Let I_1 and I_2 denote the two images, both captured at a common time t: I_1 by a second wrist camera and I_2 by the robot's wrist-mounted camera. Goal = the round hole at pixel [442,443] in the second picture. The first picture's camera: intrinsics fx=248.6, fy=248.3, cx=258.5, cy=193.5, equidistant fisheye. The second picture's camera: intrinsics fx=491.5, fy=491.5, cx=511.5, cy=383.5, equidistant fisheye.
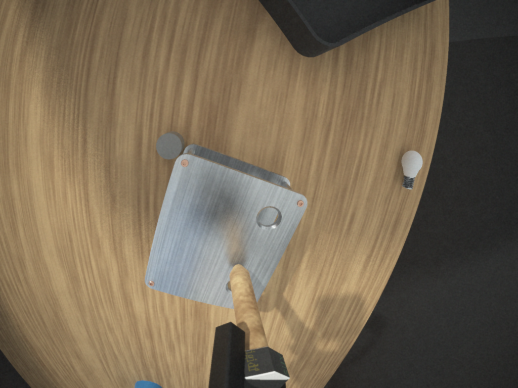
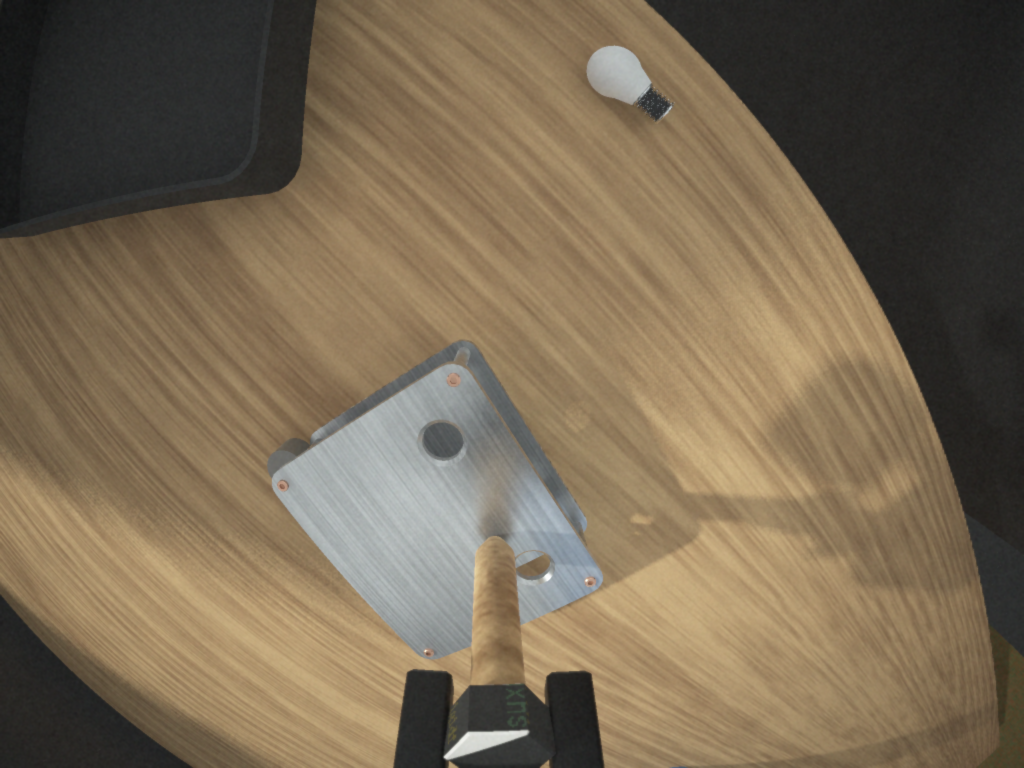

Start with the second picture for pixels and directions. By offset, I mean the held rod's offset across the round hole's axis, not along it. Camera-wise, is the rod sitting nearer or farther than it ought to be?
farther
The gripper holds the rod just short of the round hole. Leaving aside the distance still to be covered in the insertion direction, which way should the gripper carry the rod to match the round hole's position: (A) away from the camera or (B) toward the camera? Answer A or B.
B
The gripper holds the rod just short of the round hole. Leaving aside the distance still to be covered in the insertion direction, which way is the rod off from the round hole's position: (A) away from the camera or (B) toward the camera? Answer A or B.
A
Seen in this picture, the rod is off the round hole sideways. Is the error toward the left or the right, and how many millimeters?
Toward the right, 22 mm
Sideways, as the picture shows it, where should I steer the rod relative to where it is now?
Further left
